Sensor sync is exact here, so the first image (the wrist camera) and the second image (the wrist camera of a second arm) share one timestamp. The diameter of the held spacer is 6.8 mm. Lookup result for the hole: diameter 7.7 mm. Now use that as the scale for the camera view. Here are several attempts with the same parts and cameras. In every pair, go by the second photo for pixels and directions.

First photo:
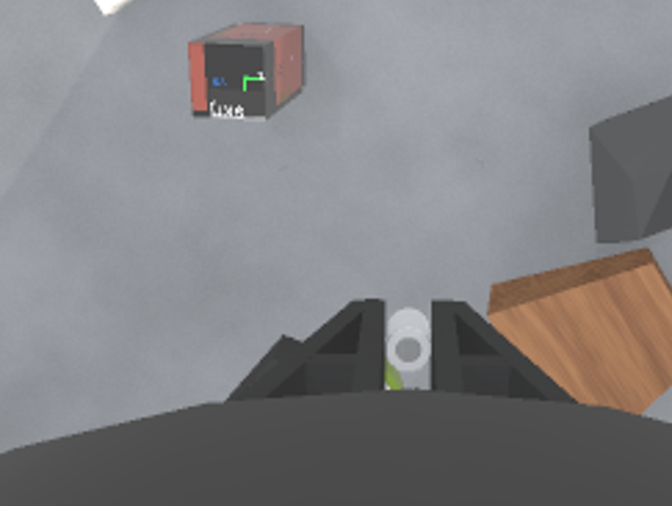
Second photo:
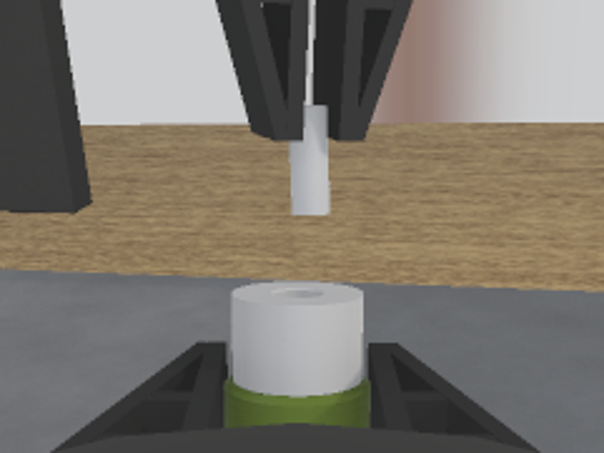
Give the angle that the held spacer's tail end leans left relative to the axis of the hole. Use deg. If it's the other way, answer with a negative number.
2
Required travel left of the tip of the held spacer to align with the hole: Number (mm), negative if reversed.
2.2

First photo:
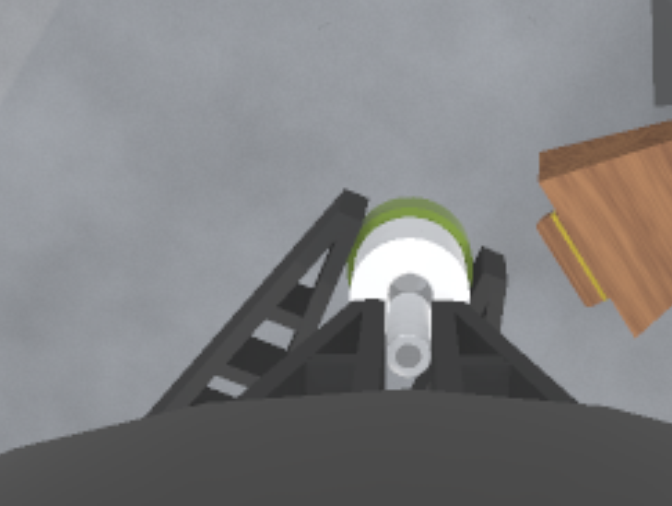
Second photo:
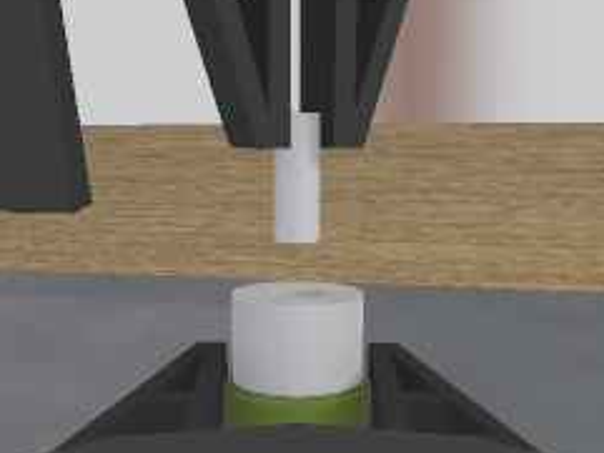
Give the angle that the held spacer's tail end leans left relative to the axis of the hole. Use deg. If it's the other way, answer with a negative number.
0
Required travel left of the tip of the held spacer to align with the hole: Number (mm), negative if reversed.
-0.2

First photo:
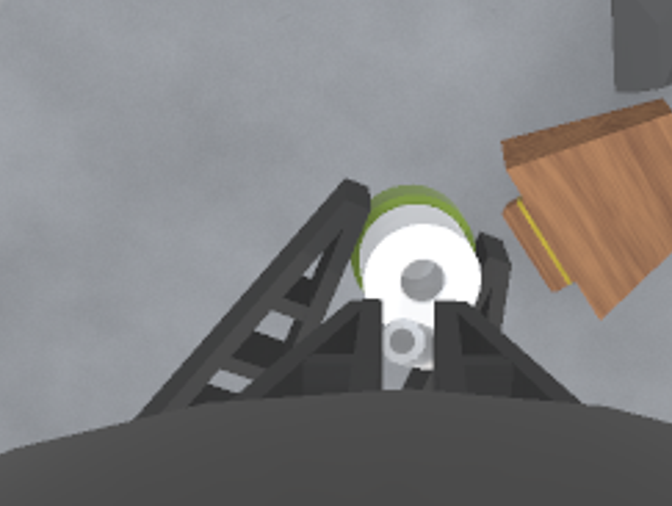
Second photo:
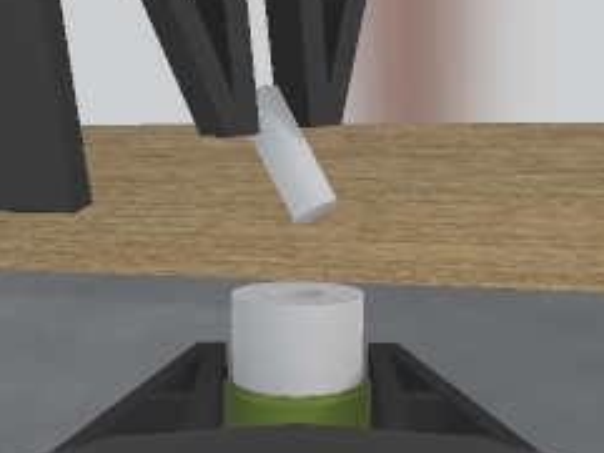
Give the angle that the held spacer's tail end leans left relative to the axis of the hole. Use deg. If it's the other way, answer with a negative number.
28
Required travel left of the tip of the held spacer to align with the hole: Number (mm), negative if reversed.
2.7

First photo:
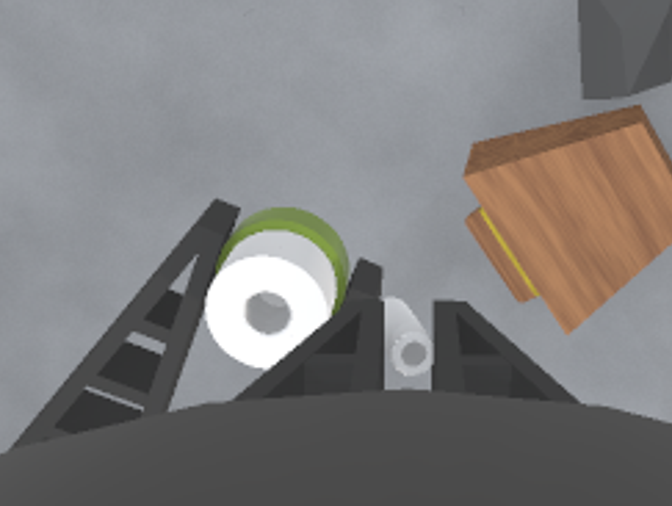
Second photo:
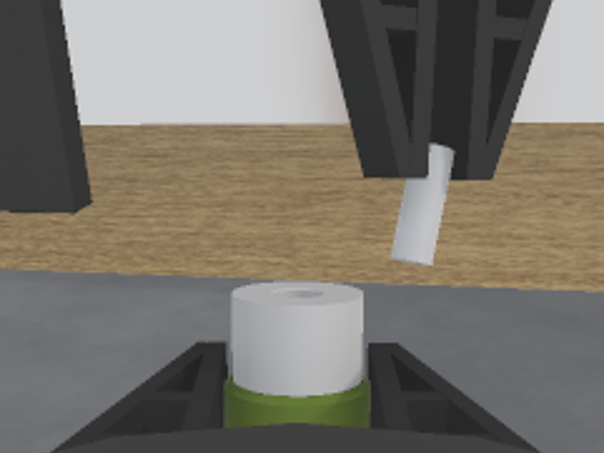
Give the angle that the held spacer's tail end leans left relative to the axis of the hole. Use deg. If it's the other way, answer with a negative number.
-10
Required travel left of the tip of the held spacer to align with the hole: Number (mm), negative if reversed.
18.0

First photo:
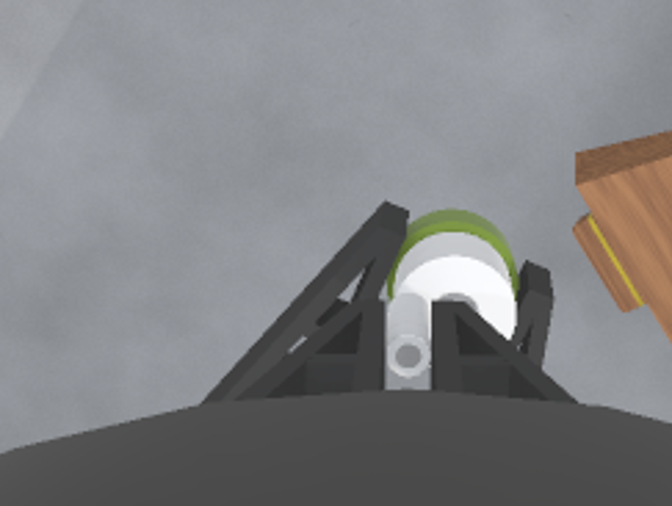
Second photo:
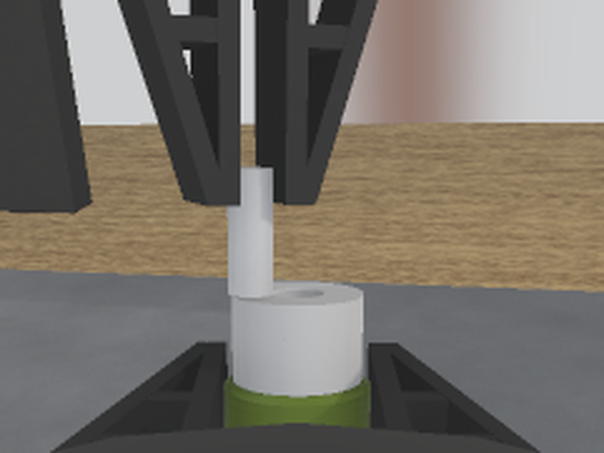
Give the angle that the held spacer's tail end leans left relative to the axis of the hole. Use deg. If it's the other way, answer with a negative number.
0
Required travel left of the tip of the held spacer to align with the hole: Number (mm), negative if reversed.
-7.2
